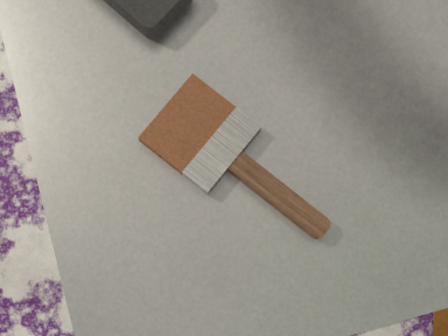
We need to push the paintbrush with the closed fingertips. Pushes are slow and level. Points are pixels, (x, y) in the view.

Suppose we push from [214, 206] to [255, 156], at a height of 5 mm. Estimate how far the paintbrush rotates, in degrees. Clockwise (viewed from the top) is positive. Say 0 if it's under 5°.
-22
